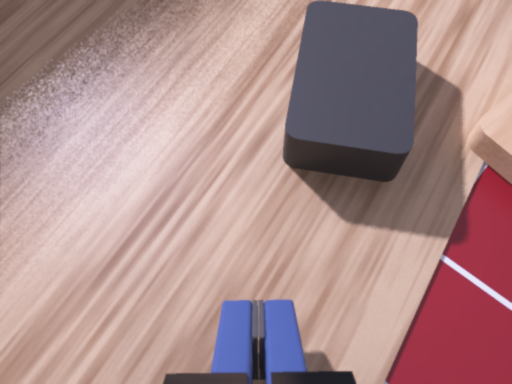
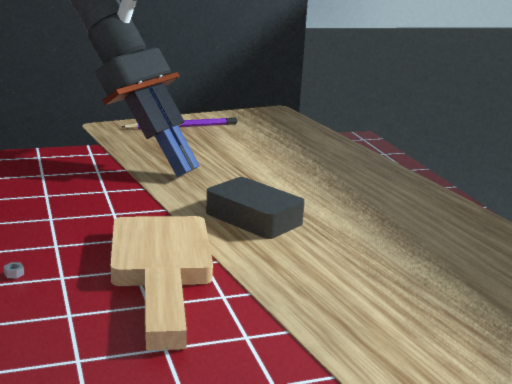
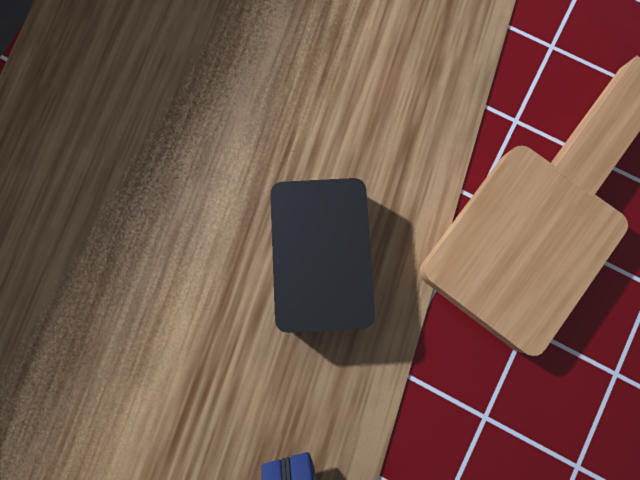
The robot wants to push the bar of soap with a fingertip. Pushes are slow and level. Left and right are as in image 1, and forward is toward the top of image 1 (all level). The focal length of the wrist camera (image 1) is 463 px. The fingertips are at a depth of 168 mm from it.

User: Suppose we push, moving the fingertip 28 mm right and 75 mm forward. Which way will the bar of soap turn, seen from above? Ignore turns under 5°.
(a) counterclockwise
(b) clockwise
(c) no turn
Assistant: c
